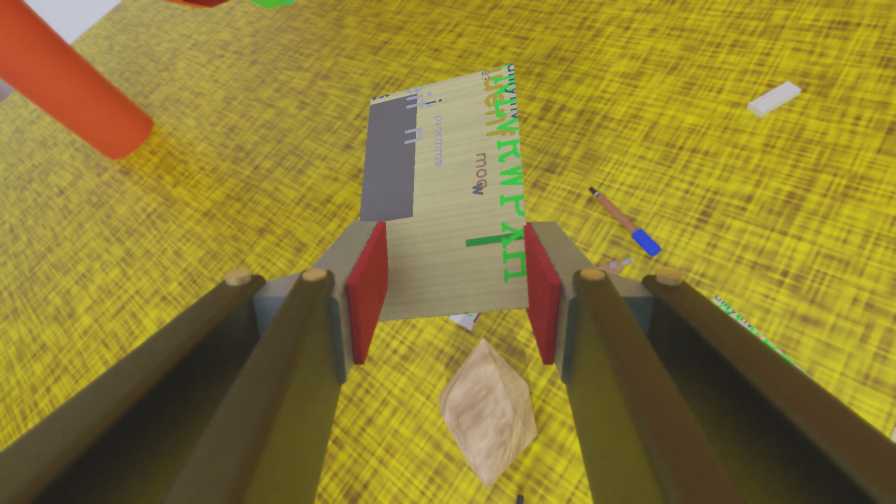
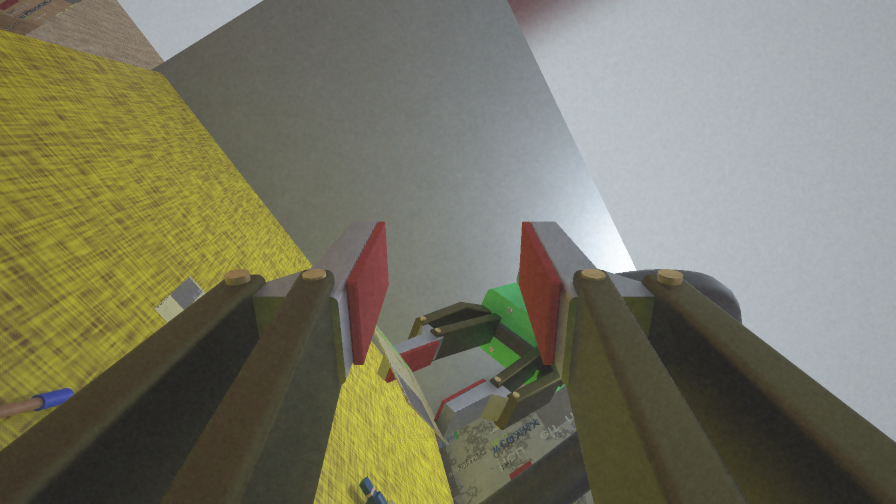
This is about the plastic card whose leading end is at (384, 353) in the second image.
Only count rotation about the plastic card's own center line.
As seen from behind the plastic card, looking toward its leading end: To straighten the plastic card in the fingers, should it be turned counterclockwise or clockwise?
clockwise
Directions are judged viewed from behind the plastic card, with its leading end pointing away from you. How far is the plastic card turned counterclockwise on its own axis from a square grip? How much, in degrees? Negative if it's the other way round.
18.2
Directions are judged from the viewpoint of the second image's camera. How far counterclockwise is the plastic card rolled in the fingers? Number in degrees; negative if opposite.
-18.2
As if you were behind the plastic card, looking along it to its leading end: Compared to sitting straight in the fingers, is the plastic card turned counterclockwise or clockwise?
counterclockwise
